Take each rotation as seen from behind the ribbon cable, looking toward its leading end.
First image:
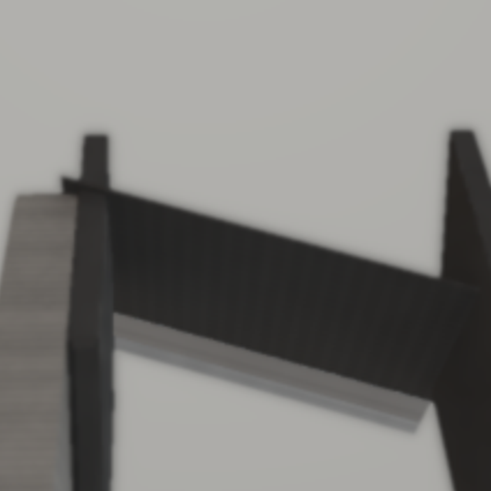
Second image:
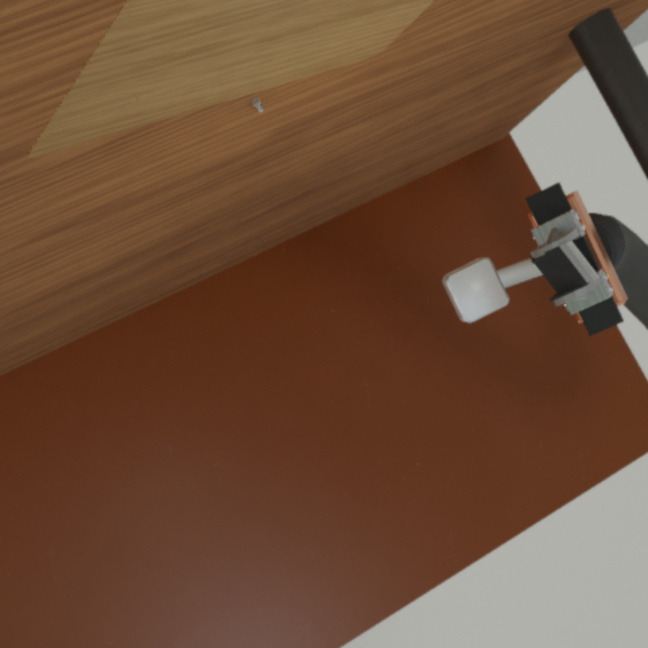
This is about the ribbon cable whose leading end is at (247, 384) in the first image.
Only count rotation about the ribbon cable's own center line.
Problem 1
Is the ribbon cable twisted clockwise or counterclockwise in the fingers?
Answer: clockwise
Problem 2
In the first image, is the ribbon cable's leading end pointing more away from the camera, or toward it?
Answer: away
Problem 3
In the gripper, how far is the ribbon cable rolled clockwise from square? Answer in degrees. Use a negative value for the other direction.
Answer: 17
